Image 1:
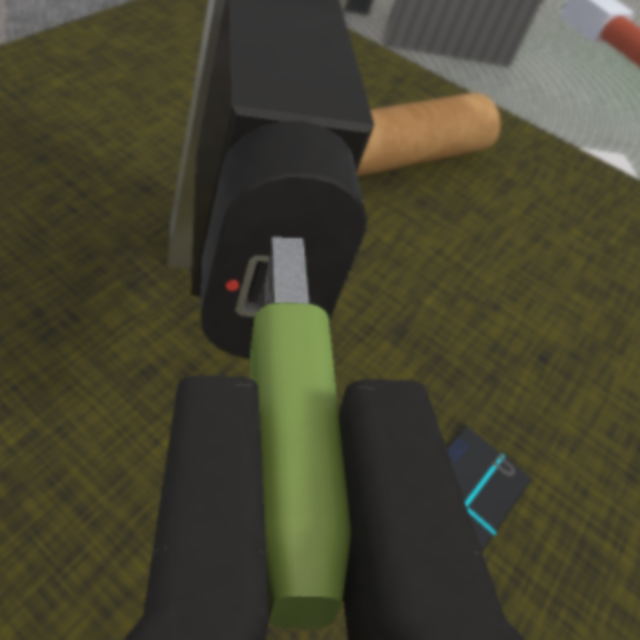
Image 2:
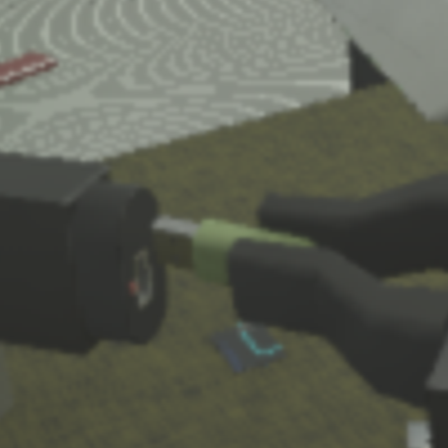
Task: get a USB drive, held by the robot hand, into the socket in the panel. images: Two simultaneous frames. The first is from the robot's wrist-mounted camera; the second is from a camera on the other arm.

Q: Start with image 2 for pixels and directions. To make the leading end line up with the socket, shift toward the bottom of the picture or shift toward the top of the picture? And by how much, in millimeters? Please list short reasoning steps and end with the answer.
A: Leading end at (157,239), socket at (142,278)
Gap along the axis ≈ 5.7 mm
Pushed straight in, it lands at (137,237)
Its miss has a component of 40.1 px toward the top of the picture
Scale that way ≈ 3.97 px/mm
Offset = 40.1 / 3.97 = 10.1 mm
Final answer: 10.1 mm down
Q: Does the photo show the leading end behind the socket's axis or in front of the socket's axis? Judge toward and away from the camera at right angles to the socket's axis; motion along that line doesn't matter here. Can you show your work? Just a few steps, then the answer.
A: Image 2: leading end at (157,239), socket at (142,278)
Image 1: leading end at (283,263), socket at (263,287)
Let g be the gap along the axis, d the offset away from image 2's camera, and s the offset downward in image 2
s ≈ -10.1 mm
In image 2 it looks 2.1 mm out along the axis: 0.89 g + 0.46 d + 0.01 s = 2.1
In image 1 it looks 3.1 mm across the axis (right is positive): 0.68 d - 0.73 s = 3.1
Solving: g = 5.7 mm, d = -6.3 mm
Final answer: in front
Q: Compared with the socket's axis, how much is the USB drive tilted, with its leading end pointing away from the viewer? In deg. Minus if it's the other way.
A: -2
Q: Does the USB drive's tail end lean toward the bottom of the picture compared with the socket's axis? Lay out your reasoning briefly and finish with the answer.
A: Leading end at (157,239)
10 mm back along its center line: (194,247)
If it were straight, that would be at (193,244)
The difference has a component of 2.9 px toward the bottom of the picture
At about 4.05 px/mm, that's 2.9 / 4.05 = 0.7 mm
Its tail end leans asin(0.7 / 10) = 4° that way, so its leading end points toward the top of the picture
Final answer: yes
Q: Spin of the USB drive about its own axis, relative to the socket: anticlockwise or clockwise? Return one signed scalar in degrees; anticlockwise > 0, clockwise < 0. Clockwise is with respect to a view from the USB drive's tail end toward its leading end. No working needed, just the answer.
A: 8
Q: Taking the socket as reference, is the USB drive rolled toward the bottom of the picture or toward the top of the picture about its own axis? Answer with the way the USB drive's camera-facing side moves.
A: down
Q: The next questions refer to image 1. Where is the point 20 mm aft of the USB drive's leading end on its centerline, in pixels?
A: (290,388)
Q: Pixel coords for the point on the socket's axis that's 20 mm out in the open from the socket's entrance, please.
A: (270,396)
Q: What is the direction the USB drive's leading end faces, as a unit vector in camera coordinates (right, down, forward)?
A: [0.02, -0.69, 0.72]
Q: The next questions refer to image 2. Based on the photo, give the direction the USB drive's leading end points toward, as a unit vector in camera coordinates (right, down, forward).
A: [-0.95, -0.17, 0.27]
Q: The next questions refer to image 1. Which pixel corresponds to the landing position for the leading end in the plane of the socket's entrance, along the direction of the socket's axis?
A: (280,236)
